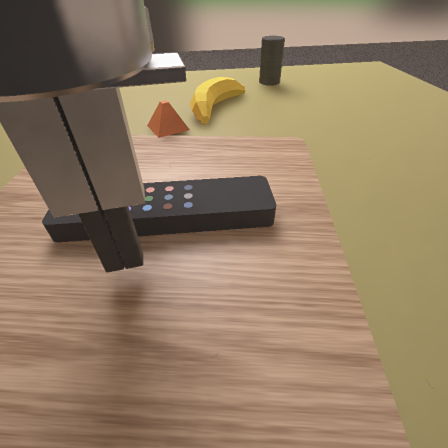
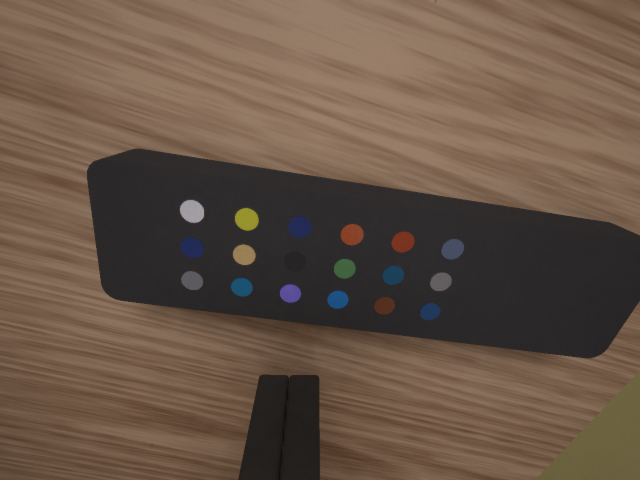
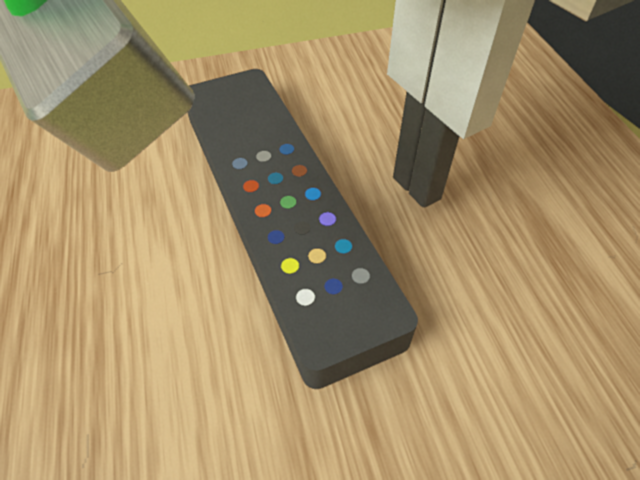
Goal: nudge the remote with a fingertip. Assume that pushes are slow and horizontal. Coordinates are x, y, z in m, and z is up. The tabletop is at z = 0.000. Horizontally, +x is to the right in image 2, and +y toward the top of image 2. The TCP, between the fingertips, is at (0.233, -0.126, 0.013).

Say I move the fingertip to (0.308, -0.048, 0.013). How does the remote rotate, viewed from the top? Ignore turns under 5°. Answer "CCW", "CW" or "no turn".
CCW

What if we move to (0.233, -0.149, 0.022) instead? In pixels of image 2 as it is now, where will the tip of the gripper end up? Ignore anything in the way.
(289, 445)

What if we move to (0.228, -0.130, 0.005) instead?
(280, 379)
